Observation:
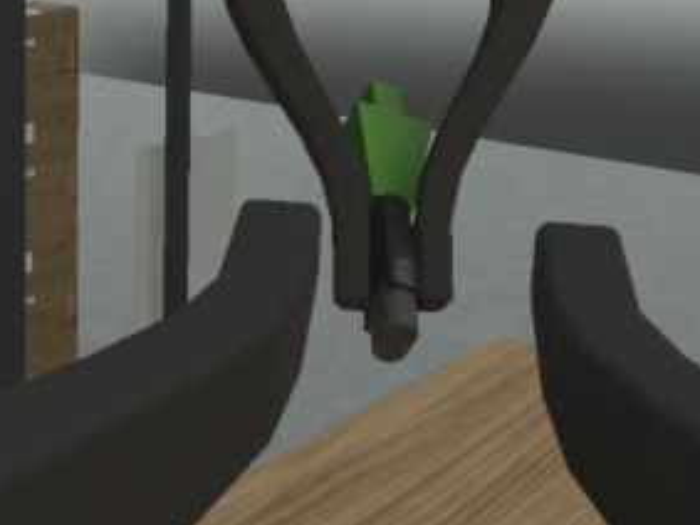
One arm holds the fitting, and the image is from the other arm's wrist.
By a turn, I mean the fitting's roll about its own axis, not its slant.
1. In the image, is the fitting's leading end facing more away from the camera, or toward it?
Toward

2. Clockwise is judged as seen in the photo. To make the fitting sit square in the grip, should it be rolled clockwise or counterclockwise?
Counterclockwise

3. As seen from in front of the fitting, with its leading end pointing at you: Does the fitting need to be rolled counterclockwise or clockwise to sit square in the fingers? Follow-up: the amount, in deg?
Counterclockwise, 21°

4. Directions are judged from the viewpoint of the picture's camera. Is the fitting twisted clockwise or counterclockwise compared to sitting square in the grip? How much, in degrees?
Clockwise, 21°
